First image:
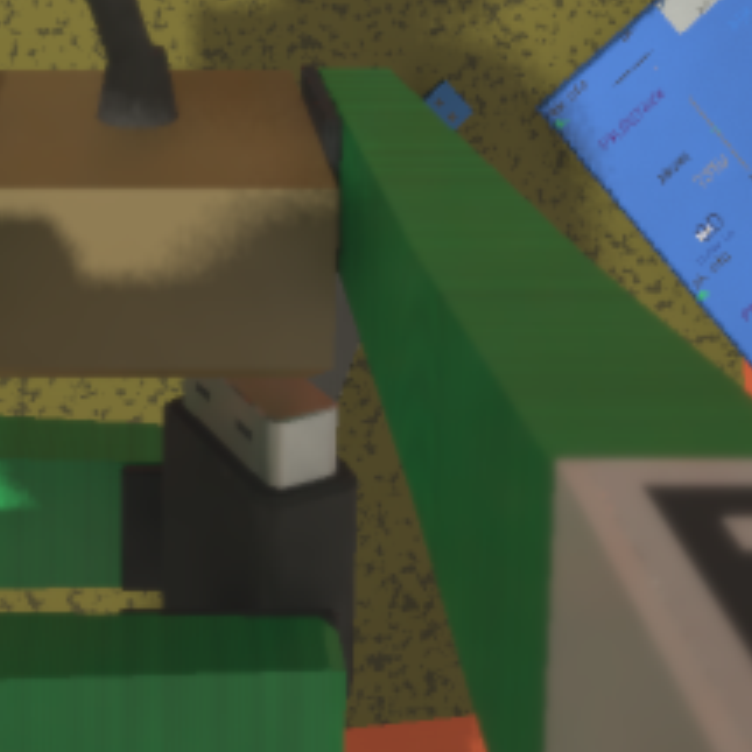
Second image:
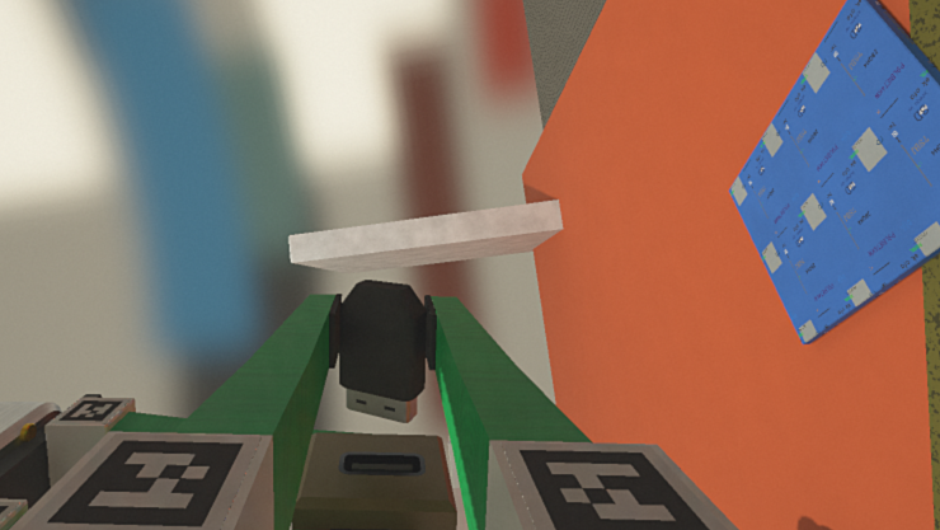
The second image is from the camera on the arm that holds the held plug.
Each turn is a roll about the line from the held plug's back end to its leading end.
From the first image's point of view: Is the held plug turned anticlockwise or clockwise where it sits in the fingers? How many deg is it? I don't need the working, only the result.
Anticlockwise, 25 deg
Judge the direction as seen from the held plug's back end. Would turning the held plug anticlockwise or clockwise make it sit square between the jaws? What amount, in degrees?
Anticlockwise, 25 deg
